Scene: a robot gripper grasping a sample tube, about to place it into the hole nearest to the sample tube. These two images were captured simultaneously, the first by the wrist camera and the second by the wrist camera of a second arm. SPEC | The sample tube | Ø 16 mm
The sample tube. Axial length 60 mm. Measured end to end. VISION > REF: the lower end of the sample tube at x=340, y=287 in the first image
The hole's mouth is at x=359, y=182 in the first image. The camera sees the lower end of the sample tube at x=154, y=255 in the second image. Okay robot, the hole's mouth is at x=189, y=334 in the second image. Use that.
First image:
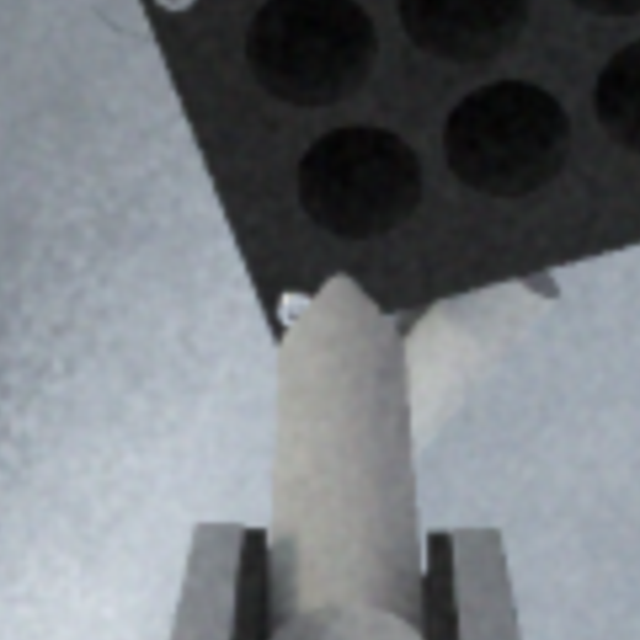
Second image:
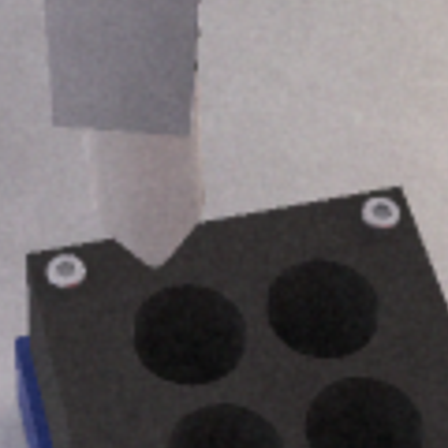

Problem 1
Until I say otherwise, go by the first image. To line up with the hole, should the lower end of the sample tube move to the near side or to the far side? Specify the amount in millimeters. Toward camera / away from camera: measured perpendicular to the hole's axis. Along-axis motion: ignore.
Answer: 6.4 mm to the near side
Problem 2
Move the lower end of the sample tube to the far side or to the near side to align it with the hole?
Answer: near side
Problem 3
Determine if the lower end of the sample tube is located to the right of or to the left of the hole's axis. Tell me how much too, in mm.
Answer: 3.1 mm left
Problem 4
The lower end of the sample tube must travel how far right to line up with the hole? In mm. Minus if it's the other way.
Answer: 3.1
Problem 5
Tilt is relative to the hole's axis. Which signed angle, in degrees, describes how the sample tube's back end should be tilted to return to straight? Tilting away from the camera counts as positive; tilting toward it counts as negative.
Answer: -5.5°
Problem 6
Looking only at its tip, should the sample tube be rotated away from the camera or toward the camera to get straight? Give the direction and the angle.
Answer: Away from the camera, 5.5°
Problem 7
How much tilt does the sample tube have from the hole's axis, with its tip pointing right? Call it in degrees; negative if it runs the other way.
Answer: 0.0
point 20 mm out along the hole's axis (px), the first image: x=362, y=253
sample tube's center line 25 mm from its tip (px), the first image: x=342, y=415
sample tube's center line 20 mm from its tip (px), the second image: x=147, y=178
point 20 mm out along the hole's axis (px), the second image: x=197, y=266
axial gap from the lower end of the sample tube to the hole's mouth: 17.7 mm
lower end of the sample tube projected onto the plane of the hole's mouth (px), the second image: x=150, y=315
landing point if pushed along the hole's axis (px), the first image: x=339, y=222
